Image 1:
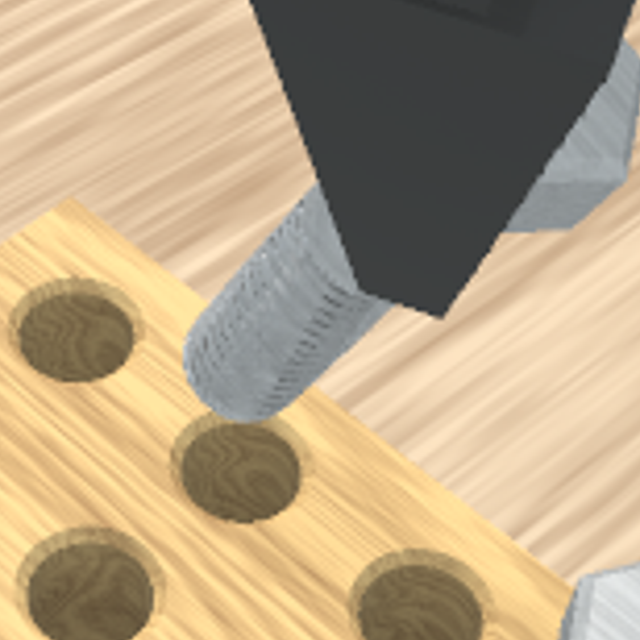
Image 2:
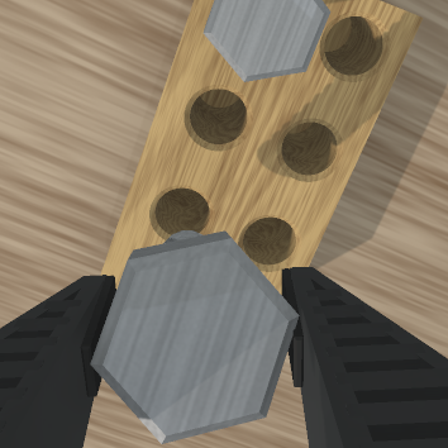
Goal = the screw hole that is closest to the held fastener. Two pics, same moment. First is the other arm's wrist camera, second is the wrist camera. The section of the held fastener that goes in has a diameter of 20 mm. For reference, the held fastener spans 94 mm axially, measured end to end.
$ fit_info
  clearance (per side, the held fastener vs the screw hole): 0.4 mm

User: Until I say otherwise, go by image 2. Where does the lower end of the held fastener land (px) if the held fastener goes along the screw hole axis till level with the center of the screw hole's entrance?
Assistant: (192, 219)
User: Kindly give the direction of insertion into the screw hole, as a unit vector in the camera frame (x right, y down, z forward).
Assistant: [-0.04, -0.31, 0.95]
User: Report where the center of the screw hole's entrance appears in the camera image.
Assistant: (182, 215)
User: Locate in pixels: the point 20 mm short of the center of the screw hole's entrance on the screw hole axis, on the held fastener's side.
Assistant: (178, 240)
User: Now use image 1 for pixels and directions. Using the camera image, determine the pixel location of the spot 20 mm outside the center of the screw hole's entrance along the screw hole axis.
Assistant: (251, 394)
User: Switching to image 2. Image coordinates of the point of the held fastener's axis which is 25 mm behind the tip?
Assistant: (188, 272)
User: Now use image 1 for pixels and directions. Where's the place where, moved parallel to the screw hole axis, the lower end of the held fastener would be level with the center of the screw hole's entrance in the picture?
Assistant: (224, 478)
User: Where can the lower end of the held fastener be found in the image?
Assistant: (238, 366)
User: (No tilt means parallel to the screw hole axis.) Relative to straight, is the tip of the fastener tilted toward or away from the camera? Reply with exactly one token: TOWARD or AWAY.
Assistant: AWAY
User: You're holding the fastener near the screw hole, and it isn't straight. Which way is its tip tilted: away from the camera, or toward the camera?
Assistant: away
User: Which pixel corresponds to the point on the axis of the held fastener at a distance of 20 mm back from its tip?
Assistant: (288, 314)
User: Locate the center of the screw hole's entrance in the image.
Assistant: (242, 465)
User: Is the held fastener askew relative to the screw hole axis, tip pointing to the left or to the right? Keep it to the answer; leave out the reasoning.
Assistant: left
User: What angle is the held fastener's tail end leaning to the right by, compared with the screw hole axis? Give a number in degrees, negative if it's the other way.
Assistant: 19
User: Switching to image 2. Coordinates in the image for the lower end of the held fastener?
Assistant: (187, 260)
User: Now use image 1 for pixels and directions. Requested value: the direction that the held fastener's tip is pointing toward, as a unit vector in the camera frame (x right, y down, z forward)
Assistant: [-0.35, 0.41, 0.84]
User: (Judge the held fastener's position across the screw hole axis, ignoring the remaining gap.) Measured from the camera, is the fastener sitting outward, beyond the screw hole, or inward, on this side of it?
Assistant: Inward
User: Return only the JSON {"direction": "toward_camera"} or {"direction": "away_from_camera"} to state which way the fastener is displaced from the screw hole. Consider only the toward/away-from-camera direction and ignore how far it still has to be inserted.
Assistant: {"direction": "toward_camera"}
